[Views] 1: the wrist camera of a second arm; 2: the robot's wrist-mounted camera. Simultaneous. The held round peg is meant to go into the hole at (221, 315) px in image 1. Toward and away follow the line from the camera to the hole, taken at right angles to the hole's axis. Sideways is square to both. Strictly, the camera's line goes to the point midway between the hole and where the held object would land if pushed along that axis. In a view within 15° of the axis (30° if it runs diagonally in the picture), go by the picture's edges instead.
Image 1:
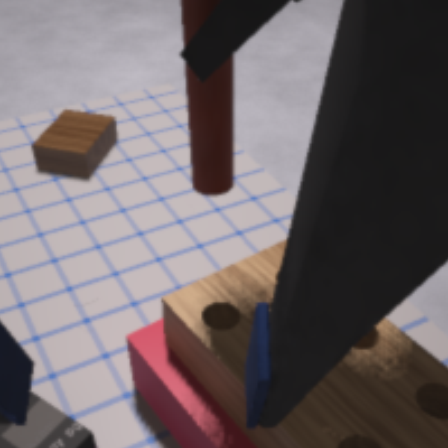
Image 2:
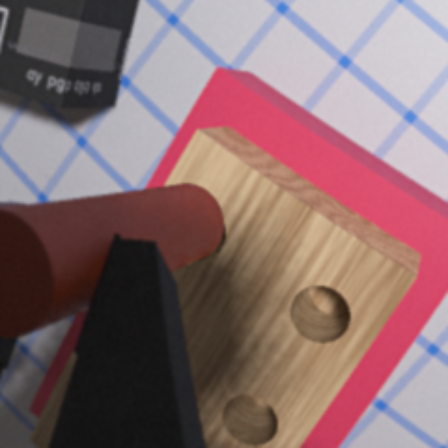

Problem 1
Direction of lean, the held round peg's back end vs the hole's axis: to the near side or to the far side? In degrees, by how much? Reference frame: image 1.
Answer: 1 degree to the far side
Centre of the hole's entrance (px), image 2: (197, 230)
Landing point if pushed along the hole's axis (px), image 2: (253, 192)
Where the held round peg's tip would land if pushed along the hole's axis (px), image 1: (210, 284)
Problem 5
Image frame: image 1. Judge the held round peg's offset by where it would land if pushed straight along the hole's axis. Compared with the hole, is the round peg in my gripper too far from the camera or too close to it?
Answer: It's too far from the camera.
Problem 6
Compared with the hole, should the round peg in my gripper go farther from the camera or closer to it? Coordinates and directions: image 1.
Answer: It should go closer to the camera.
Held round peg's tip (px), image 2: (188, 221)
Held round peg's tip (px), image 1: (213, 184)
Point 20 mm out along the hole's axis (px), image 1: (223, 270)
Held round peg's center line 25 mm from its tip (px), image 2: (121, 240)
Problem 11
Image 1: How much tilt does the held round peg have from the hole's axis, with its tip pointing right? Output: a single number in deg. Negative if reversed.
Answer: 3
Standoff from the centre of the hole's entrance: 40.4 mm
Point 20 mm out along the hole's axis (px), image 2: (163, 247)
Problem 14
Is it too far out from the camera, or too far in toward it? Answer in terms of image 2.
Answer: Too far in toward the camera, 16.0 mm.
